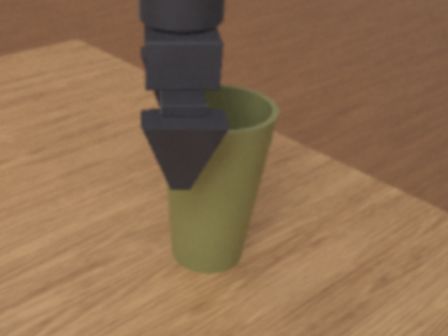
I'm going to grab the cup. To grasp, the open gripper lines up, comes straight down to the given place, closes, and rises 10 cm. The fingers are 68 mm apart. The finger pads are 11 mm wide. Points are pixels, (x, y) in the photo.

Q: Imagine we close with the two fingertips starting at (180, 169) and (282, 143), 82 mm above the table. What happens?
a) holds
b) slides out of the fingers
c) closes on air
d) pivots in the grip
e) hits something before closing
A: a
